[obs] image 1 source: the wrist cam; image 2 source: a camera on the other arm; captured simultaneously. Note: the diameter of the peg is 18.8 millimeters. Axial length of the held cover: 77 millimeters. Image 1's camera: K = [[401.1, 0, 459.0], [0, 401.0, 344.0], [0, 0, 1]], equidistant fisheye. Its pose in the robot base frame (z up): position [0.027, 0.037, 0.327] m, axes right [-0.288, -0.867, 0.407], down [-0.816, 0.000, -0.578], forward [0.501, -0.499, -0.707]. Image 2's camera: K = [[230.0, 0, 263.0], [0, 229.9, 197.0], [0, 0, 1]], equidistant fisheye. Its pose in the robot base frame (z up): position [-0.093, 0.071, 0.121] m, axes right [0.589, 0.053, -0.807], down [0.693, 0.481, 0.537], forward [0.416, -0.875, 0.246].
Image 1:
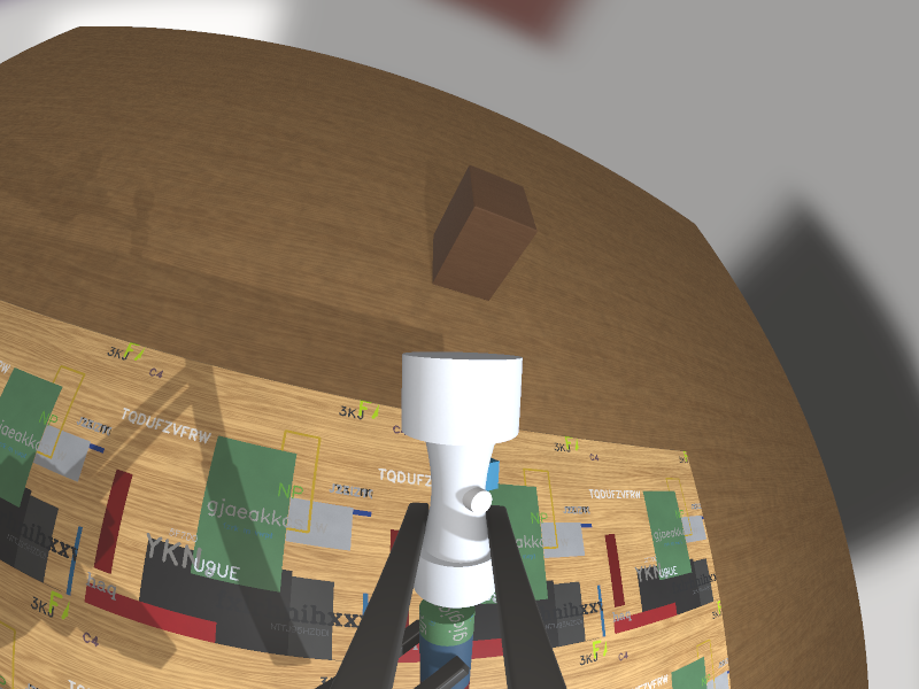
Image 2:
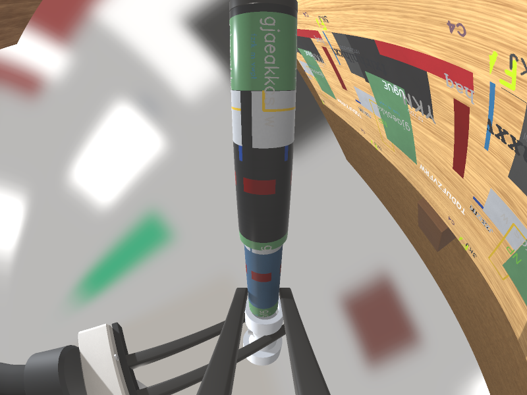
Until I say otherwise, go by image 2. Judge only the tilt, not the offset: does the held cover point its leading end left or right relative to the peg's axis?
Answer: Right
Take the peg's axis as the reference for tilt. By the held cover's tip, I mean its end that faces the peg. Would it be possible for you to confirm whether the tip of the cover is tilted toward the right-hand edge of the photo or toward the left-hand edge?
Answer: It is tilted toward the right-hand edge.
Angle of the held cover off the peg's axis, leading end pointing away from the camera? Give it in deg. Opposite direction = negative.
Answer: 1
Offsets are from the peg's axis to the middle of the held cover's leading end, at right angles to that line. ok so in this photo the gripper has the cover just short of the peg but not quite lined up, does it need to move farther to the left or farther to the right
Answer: farther to the left
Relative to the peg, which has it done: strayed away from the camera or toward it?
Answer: away
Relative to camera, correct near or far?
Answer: Near
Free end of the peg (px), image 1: (447, 607)
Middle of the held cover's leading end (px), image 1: (454, 583)
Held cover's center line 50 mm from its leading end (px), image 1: (459, 444)
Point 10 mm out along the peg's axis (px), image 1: (447, 584)
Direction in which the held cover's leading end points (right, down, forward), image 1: [-0.03, 1.00, 0.03]
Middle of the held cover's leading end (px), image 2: (264, 307)
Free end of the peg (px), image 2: (263, 305)
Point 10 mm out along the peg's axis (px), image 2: (263, 312)
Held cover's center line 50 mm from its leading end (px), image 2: (262, 338)
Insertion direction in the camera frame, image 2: [0.00, -0.86, -0.51]
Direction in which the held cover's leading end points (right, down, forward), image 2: [0.03, -0.87, -0.49]
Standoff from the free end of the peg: 0.9 cm
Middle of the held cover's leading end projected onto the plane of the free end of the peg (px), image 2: (265, 300)
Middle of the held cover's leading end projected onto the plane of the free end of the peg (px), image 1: (453, 603)
